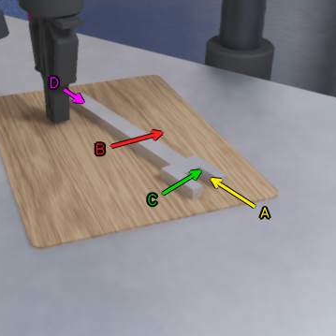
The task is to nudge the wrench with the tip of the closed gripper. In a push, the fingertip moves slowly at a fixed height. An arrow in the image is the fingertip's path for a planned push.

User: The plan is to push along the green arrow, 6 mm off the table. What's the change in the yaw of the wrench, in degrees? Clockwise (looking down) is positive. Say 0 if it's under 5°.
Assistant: -16
